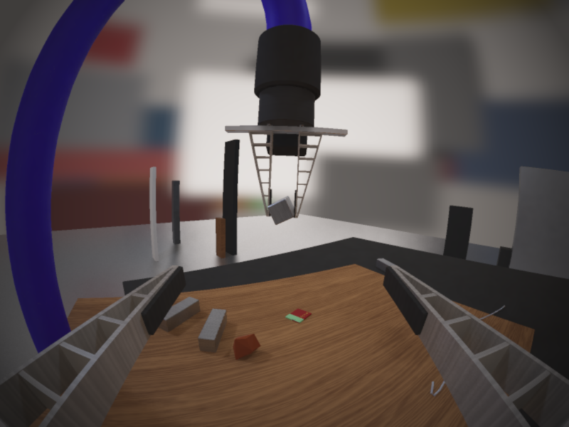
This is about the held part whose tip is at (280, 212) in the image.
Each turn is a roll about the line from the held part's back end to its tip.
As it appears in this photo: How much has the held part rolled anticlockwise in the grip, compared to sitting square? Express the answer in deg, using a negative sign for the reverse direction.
27

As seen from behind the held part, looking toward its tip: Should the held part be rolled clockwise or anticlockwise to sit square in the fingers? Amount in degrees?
anticlockwise, 27°
